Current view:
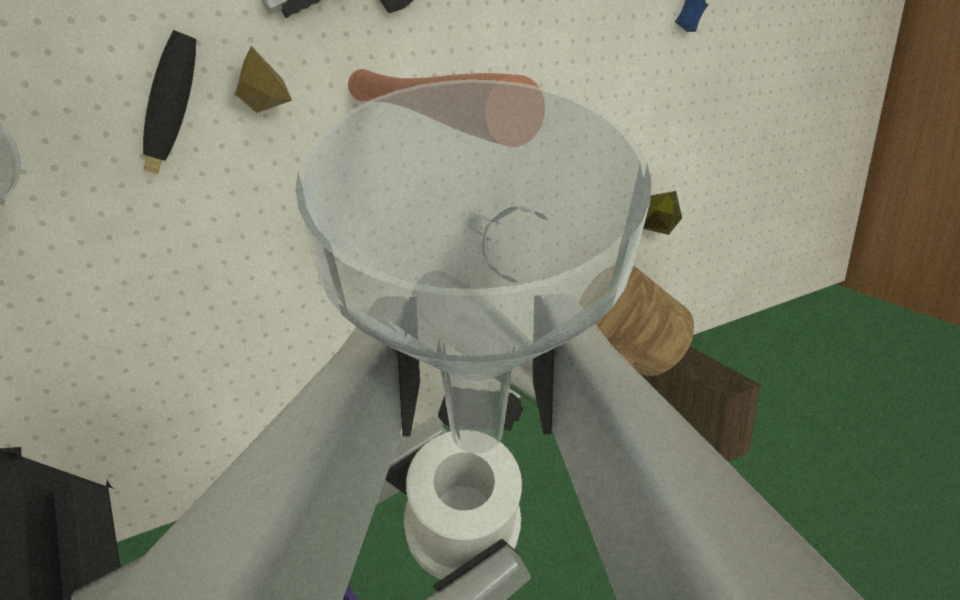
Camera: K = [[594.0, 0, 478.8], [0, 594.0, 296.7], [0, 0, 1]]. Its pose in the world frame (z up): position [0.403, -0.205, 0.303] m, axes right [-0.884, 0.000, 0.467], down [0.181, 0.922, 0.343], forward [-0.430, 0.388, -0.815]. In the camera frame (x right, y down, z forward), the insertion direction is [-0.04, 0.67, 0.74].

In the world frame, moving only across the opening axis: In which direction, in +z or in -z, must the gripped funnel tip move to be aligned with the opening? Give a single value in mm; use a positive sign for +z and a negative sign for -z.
-1
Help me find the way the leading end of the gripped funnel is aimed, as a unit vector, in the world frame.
[-0.20, 0.91, -0.37]
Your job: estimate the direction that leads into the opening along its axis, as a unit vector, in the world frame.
[-0.17, 0.90, -0.40]
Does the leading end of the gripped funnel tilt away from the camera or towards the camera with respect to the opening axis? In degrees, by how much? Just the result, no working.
0°
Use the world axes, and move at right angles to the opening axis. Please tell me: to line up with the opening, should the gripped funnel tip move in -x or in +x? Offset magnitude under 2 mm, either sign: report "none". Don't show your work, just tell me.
none
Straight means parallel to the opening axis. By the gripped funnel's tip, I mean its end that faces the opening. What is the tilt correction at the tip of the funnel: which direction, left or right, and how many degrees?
Left, 2°
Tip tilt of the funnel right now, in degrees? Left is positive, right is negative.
-2°
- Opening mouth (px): [464, 480]
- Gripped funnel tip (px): [477, 430]
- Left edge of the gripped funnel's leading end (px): [451, 429]
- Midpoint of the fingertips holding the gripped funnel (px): [475, 339]
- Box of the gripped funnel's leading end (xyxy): [451, 407, 502, 453]
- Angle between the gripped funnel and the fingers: 61°
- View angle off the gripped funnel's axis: 29°
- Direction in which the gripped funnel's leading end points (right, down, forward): [0.00, 0.67, 0.74]
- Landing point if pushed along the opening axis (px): [473, 481]
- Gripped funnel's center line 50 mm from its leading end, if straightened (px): [491, 219]
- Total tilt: 2°
